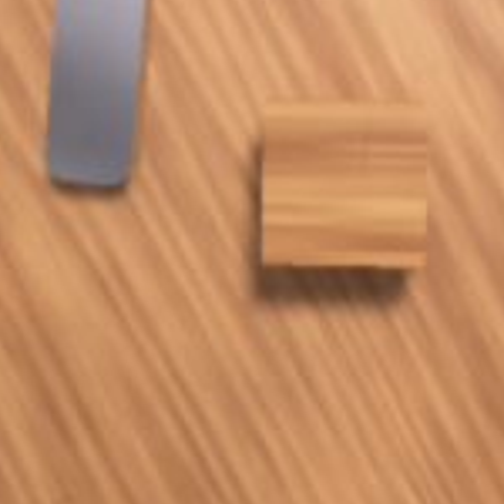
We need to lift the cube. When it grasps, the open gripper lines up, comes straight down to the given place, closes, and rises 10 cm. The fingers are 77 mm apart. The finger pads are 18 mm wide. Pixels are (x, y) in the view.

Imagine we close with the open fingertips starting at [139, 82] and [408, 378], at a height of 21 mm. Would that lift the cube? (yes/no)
no
